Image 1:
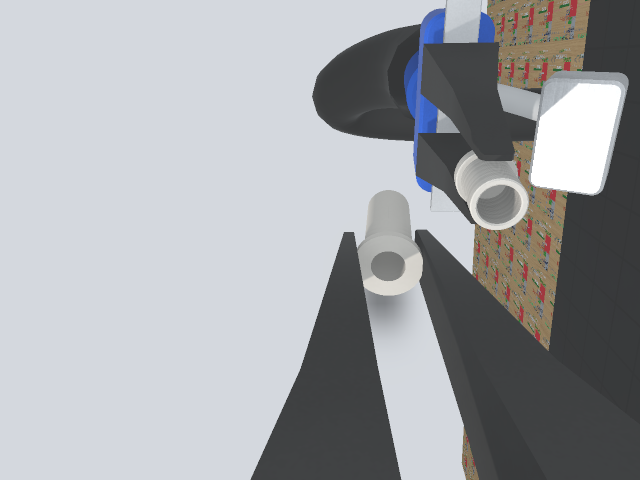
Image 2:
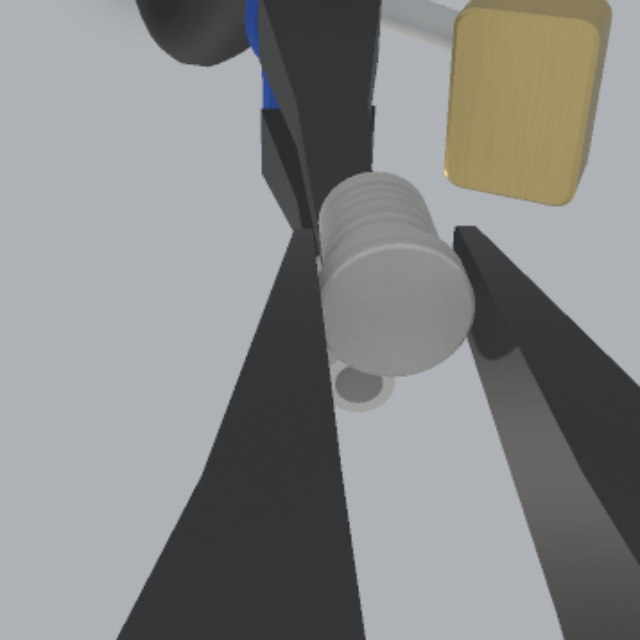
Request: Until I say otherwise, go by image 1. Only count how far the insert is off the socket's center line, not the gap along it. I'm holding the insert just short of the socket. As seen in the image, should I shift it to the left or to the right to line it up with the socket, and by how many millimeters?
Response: To the right, 29.0 mm
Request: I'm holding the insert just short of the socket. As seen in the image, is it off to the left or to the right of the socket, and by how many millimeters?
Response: To the left, 29.0 mm
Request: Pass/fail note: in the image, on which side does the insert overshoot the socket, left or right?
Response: Left
